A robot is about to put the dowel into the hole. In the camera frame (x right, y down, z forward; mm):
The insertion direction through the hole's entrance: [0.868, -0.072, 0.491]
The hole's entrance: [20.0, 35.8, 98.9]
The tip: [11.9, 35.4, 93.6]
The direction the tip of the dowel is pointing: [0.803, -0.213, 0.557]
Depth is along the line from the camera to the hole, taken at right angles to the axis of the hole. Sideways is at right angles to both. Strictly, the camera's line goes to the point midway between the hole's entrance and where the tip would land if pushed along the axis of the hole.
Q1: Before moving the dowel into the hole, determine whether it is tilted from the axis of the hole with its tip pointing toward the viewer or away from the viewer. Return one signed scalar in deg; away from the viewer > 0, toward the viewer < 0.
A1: +1

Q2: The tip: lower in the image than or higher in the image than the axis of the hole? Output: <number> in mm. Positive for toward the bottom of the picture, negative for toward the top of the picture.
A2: -1

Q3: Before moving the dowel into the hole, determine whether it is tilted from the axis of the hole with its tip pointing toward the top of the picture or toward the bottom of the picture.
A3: Up

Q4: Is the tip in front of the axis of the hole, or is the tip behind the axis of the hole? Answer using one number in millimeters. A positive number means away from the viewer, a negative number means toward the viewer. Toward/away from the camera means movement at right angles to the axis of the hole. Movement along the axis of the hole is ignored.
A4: -1
